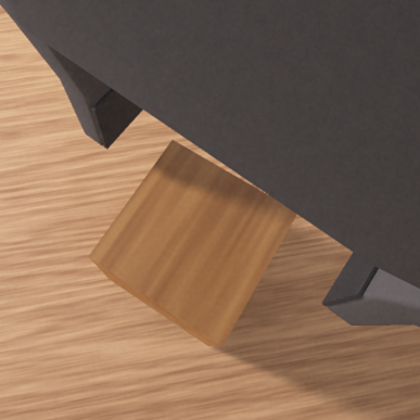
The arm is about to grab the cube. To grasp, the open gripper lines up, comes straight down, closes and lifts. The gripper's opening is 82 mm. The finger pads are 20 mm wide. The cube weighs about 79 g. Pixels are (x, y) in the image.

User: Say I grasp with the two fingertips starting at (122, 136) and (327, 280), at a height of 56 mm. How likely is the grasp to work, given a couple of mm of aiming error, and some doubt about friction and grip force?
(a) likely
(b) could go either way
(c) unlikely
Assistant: c
